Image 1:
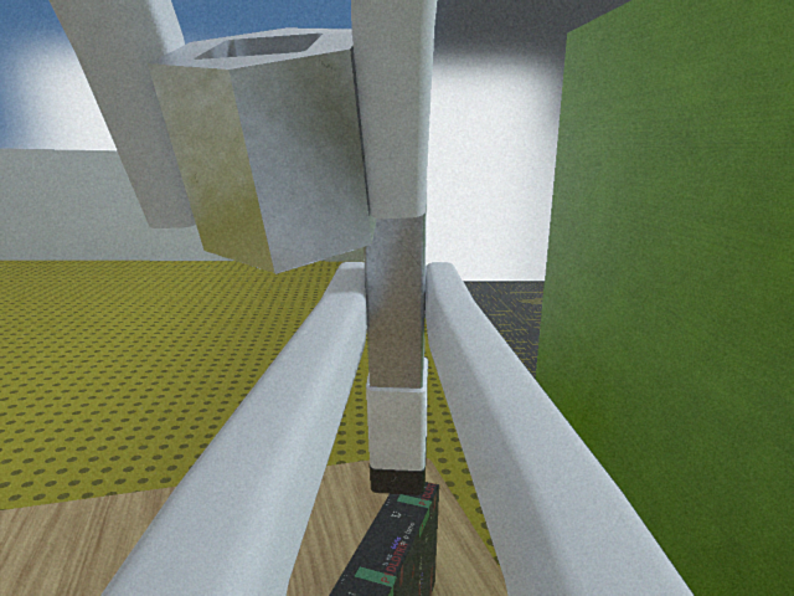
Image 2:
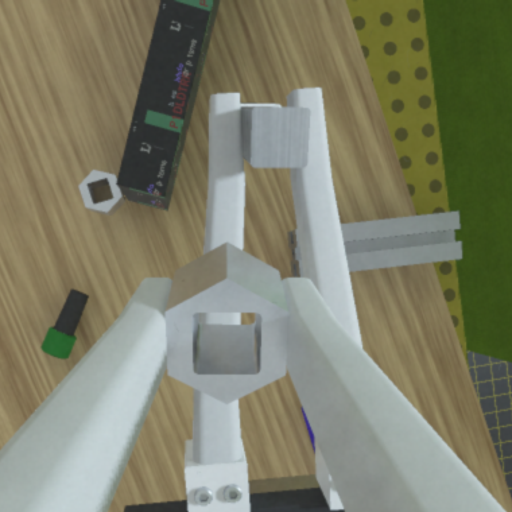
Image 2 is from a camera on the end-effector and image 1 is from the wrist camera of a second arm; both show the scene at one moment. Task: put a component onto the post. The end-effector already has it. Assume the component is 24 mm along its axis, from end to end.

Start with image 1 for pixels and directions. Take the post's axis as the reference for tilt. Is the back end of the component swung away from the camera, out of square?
No
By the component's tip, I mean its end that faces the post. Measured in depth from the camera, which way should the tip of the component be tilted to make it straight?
Toward the camera
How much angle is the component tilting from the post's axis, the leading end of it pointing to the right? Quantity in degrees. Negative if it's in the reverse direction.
+4
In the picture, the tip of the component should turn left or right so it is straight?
left
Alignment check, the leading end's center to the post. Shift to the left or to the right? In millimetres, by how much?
16.9 mm right
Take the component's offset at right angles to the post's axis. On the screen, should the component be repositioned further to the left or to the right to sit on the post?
It should be repositioned further to the right.
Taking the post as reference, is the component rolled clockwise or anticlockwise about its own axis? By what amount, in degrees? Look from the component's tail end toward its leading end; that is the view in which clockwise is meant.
1° anticlockwise
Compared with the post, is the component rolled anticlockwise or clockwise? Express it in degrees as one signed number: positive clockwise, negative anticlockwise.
-1
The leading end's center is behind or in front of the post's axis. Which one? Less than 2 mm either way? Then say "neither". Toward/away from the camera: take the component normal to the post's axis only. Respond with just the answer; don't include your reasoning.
in front
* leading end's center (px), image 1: (297, 227)
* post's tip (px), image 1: (395, 188)
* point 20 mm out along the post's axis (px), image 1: (394, 84)
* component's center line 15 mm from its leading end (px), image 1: (277, 123)
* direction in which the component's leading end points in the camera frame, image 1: [0.07, 0.83, 0.55]
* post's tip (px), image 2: (280, 137)
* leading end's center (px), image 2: (227, 298)
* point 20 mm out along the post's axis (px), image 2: (295, 143)
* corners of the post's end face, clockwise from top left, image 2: (252, 106), (310, 107), (307, 167), (250, 167)
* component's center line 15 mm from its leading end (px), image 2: (226, 324)
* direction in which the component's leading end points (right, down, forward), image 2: [0.00, -0.40, 0.92]
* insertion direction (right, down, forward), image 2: [-0.06, -0.34, 0.94]
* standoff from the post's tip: 6.0 mm
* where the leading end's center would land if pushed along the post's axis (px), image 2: (225, 290)
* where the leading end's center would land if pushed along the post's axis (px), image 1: (301, 264)
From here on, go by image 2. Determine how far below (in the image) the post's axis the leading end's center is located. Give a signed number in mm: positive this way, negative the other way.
+34.6
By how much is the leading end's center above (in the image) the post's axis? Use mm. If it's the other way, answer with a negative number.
-34.6
